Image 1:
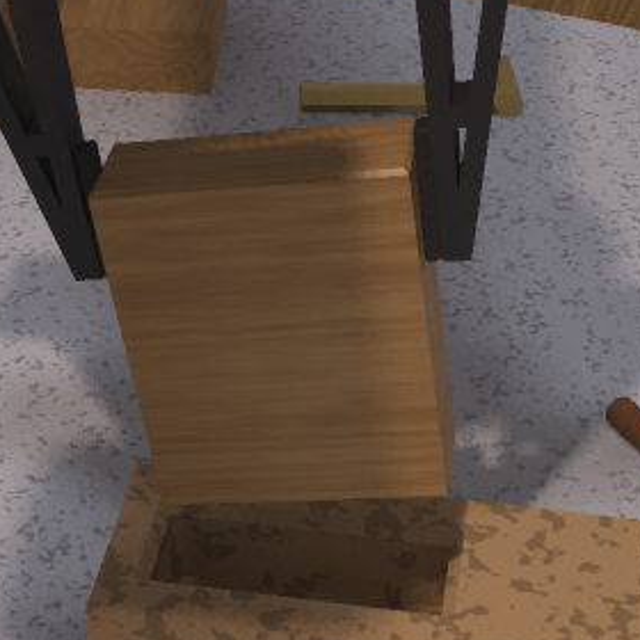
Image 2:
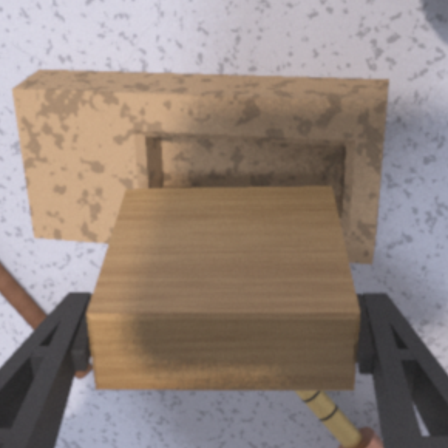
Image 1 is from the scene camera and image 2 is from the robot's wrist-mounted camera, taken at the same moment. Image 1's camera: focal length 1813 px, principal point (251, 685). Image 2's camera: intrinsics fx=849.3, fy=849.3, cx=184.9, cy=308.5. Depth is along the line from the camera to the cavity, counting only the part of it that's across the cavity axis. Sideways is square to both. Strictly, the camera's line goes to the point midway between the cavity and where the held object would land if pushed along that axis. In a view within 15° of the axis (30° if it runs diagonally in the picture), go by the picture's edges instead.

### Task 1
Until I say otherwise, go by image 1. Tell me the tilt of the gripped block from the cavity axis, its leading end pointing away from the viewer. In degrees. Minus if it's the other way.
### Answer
-1

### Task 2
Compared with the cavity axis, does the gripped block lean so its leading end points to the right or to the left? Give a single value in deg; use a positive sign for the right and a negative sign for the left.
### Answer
11

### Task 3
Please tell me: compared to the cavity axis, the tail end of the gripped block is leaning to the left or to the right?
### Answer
Left

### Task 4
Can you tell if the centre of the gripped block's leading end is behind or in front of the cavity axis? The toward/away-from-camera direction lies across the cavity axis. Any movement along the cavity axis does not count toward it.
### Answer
Behind

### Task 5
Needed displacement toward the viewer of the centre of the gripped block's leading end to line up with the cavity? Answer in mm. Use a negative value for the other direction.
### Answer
3
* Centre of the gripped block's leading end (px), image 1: (310, 473)
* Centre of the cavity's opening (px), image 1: (302, 554)
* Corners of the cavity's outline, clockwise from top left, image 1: (170, 503), (452, 536), (442, 607), (148, 571)
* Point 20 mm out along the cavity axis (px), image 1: (307, 453)
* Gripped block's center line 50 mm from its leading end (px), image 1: (258, 183)
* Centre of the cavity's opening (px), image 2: (241, 180)
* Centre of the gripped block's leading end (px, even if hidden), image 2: (228, 219)
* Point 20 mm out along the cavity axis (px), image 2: (223, 216)
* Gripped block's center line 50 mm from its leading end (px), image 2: (223, 341)
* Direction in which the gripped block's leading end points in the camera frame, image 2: [0.06, -0.51, 0.86]
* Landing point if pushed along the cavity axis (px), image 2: (240, 194)
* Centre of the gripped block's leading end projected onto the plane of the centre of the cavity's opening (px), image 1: (307, 540)
